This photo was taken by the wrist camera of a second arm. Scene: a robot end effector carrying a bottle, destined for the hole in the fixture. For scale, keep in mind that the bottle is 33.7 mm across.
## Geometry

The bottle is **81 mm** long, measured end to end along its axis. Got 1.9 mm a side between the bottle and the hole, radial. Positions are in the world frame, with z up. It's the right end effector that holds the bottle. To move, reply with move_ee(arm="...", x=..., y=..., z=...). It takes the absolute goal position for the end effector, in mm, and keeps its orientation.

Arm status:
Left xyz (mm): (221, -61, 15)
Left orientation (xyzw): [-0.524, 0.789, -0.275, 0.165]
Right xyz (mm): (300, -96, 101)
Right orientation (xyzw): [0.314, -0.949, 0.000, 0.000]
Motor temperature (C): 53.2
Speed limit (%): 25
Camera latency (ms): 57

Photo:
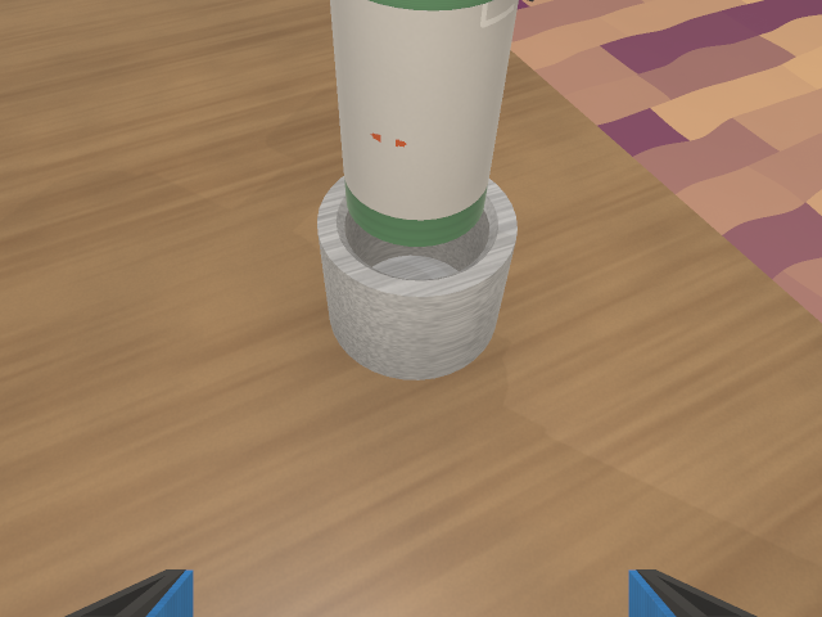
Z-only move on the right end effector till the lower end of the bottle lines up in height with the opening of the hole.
move_ee(arm="right", x=300, y=-96, z=94)
